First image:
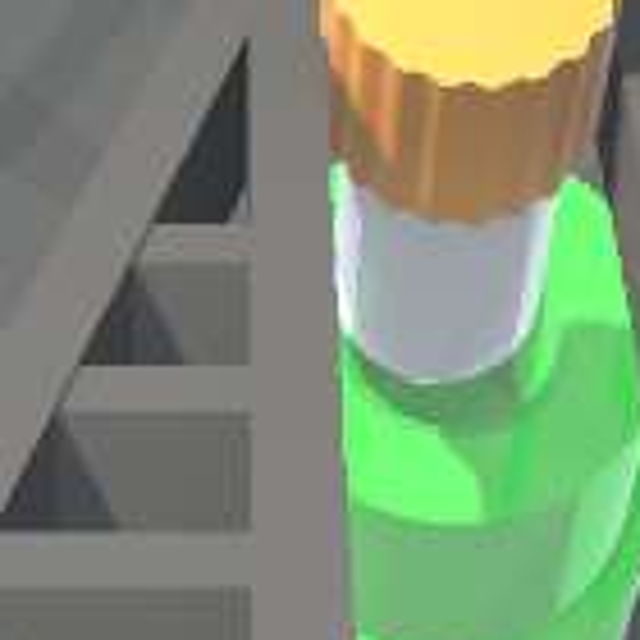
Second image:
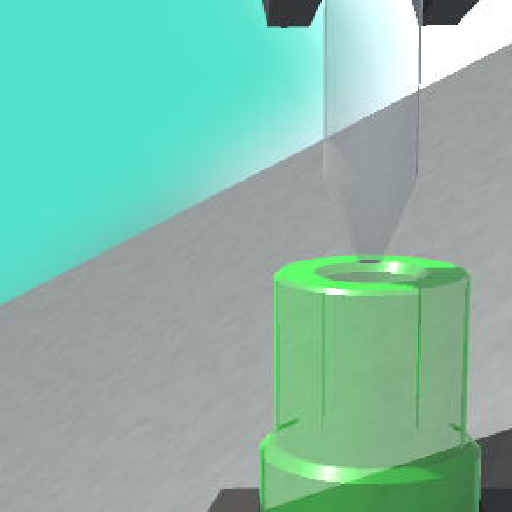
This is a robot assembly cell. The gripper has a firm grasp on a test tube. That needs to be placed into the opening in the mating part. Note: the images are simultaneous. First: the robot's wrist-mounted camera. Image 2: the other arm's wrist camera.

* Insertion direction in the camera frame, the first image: [-0.02, 0.53, 0.85]
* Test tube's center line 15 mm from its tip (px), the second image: [372, 92]
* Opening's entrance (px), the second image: [372, 271]
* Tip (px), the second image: [369, 261]
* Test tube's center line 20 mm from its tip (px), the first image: [452, 147]
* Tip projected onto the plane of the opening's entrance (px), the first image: [425, 375]
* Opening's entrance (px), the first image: [454, 320]
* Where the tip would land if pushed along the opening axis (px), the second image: [369, 277]
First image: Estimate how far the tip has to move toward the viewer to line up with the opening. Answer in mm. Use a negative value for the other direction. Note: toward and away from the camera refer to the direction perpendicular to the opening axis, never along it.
-2.8
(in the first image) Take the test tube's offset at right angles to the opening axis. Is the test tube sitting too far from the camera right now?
No
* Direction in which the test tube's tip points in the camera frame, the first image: [-0.02, 0.53, 0.85]
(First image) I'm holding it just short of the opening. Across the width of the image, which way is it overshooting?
To the left.
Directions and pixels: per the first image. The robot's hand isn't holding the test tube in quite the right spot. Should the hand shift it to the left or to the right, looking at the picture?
It should shift it to the right.
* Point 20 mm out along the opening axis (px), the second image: [375, 49]
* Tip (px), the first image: [427, 361]
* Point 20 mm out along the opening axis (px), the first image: [481, 105]
